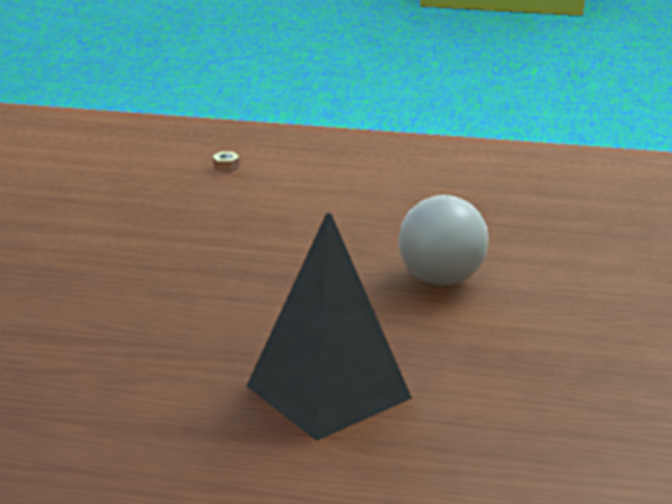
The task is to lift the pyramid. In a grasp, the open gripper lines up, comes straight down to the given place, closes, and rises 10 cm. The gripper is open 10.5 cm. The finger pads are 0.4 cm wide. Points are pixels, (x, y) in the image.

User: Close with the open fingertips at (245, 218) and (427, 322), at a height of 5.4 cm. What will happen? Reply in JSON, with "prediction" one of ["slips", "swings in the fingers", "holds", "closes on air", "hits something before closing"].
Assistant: {"prediction": "holds"}
